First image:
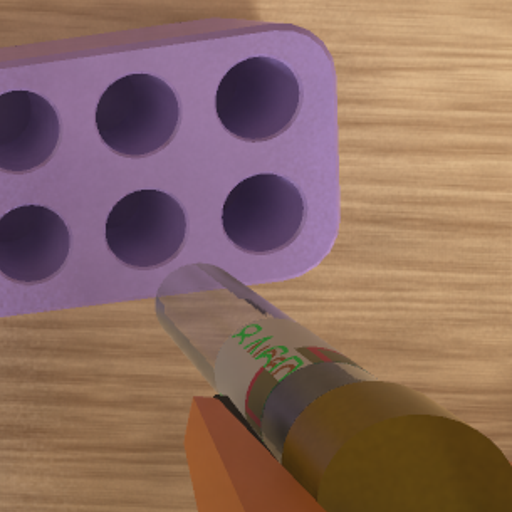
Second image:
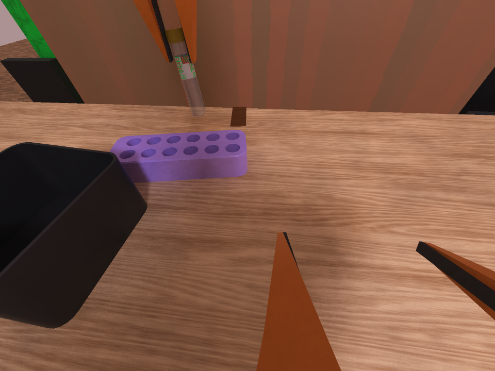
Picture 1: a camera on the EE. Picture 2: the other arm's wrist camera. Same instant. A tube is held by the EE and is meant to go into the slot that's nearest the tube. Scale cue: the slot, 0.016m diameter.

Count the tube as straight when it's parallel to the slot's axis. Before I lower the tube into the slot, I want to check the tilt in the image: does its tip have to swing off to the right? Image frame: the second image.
No
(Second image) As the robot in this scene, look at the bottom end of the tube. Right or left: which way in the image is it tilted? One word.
right
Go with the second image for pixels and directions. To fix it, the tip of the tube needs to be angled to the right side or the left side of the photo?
It needs to be angled to the left side.
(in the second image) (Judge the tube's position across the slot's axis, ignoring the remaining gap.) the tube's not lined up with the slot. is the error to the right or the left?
to the left
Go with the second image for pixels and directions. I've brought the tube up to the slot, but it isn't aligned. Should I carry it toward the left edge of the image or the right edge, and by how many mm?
The right edge, 5 mm
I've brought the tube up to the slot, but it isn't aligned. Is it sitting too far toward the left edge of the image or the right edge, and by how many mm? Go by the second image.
The left edge, 5 mm
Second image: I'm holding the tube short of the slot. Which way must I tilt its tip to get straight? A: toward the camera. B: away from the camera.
B
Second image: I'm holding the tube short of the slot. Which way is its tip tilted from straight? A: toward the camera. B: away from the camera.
A
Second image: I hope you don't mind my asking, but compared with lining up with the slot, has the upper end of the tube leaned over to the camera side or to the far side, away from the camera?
Far side
